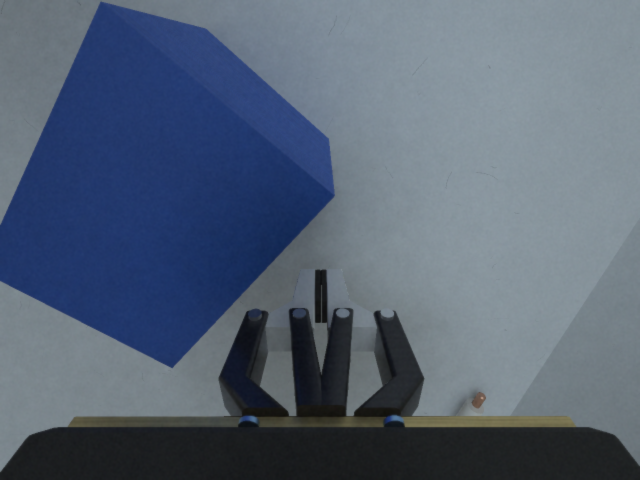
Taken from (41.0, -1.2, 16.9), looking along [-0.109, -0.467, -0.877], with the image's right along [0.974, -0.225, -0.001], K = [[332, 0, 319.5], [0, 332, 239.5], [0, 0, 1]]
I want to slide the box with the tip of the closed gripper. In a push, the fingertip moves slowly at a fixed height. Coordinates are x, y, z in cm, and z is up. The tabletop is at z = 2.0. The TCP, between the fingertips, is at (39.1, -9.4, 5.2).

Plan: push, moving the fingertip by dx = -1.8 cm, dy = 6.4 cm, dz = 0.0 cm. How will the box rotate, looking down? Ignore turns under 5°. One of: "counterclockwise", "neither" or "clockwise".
counterclockwise

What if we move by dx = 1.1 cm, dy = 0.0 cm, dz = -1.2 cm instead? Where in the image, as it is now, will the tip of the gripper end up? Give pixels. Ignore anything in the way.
(344, 261)

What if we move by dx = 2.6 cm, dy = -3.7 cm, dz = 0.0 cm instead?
(392, 331)

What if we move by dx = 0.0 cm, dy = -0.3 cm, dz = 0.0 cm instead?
(322, 286)

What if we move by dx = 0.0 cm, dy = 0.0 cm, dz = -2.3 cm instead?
(320, 252)
